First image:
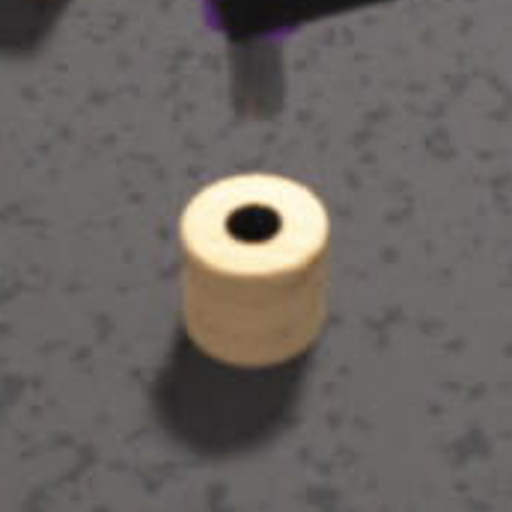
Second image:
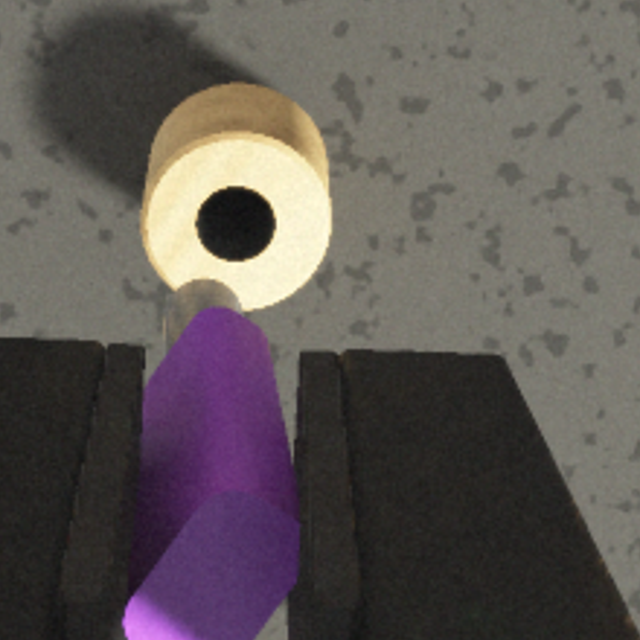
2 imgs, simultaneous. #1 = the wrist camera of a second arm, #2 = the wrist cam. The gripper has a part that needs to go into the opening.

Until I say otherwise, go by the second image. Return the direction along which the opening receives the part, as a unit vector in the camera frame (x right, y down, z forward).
[-0.08, -0.22, 0.97]
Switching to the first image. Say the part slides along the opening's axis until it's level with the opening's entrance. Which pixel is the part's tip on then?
x=260, y=236
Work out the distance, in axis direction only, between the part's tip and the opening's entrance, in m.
0.0141 m
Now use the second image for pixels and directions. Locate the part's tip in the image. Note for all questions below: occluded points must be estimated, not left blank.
x=203, y=314
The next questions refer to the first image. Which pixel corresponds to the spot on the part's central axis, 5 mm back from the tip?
x=255, y=51
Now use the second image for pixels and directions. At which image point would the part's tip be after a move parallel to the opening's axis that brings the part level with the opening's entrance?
x=210, y=224
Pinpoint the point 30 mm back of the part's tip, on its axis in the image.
x=216, y=570
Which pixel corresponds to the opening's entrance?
x=236, y=224
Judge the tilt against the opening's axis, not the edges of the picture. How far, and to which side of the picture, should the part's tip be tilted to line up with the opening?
2.5° to the right
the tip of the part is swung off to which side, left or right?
left
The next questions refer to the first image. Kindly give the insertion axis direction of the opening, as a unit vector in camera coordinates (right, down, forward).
[-0.08, 0.78, 0.62]
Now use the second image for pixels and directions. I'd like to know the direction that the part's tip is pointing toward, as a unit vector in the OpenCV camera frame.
[-0.12, -0.20, 0.97]
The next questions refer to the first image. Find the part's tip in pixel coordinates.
x=258, y=103
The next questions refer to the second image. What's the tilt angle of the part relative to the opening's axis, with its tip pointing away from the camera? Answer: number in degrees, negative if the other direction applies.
1.4
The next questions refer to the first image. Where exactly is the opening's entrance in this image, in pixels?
x=253, y=223
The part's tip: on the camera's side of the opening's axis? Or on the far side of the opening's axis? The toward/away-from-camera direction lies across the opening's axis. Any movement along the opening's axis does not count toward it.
Camera's side
